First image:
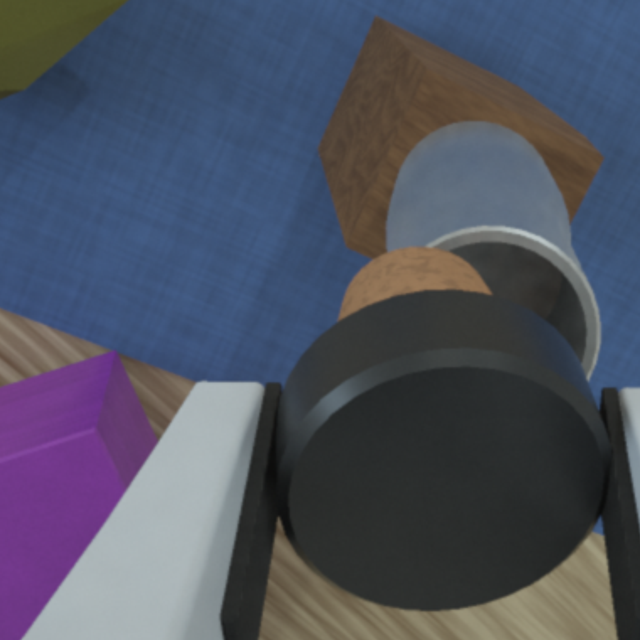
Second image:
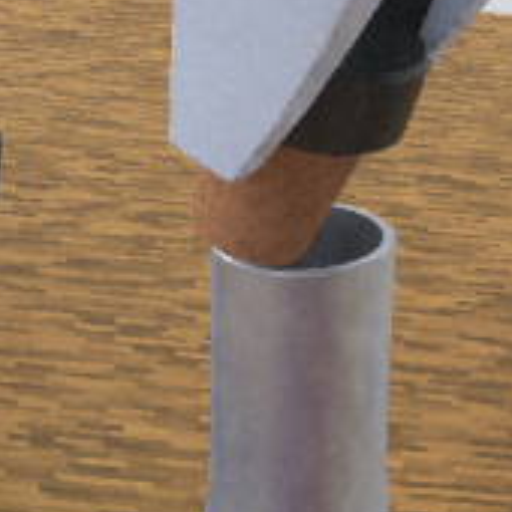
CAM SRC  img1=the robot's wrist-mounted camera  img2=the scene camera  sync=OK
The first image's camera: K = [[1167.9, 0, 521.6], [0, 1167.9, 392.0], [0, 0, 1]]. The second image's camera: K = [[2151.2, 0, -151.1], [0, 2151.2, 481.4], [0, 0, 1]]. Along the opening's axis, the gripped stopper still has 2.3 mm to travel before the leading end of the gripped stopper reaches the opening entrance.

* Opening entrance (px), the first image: [490, 337]
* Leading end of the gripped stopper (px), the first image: [416, 312]
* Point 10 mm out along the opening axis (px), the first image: [493, 366]
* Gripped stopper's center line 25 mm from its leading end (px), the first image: [443, 465]
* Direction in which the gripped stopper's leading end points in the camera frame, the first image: [-0.16, -0.57, 0.80]
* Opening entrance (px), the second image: [302, 235]
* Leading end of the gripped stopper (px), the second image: [247, 233]
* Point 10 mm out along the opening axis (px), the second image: [304, 162]
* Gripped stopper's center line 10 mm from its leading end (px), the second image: [271, 164]
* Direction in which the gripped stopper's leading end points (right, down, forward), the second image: [-0.19, 0.79, 0.58]
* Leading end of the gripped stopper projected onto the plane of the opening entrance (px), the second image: [247, 250]
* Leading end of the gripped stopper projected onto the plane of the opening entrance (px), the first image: [416, 306]
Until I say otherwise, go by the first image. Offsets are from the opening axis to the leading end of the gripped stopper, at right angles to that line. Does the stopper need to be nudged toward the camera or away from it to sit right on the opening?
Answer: Away from it
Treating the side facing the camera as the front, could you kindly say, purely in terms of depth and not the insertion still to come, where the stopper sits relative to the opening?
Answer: In front of it
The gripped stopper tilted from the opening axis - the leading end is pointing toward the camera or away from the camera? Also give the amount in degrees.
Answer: Toward, 16°
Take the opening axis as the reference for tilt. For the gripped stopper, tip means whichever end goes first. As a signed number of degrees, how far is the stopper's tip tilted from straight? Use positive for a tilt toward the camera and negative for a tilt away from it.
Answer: +16°
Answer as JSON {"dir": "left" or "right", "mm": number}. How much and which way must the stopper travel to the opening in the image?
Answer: {"dir": "right", "mm": 7.5}
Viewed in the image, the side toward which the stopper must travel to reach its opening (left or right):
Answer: Right
